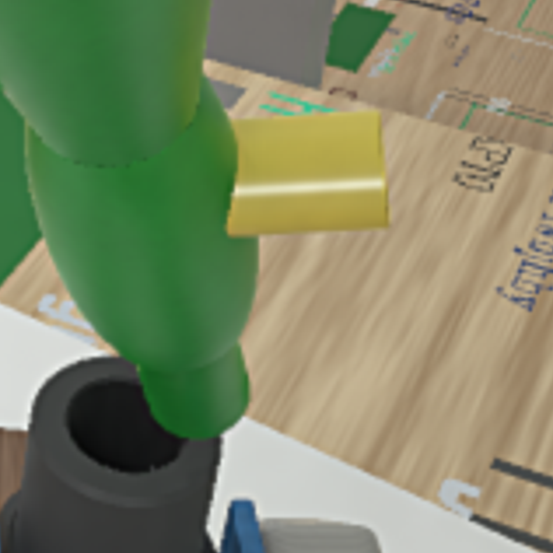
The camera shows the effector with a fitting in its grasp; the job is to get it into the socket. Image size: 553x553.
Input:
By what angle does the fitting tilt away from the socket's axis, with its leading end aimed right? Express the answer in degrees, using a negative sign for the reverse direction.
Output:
13
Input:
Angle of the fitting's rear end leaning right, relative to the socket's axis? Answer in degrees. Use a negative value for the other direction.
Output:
-13
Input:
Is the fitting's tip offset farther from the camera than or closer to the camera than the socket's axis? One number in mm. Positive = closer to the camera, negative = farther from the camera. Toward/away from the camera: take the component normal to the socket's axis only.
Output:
-1.2
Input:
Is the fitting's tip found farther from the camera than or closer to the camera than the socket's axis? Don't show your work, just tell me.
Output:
Farther
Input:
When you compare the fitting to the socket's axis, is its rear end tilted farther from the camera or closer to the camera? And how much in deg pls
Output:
17° closer
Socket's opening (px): (126, 424)
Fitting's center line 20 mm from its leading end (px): (146, 212)
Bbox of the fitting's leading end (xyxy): [147, 347, 251, 441]
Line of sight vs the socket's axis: 41°
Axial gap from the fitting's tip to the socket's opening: 2.6 mm
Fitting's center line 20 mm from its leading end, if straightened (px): (248, 138)
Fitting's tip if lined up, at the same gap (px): (131, 394)
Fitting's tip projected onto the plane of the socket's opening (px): (193, 423)
